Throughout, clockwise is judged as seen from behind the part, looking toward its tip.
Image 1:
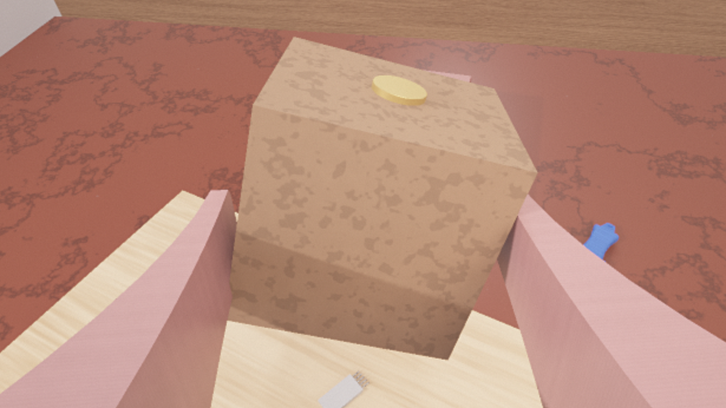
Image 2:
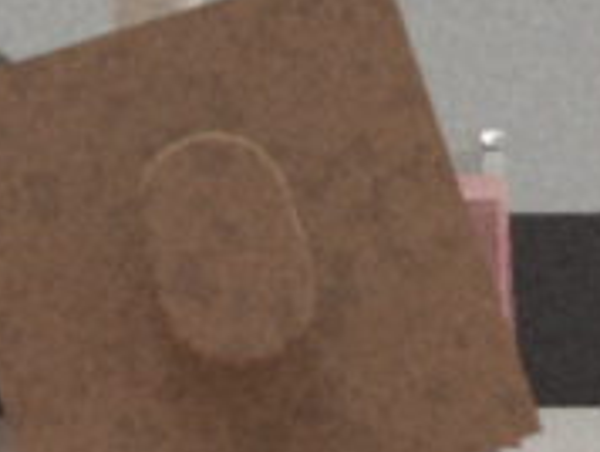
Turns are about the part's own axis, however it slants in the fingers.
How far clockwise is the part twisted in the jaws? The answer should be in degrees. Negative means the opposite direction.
16
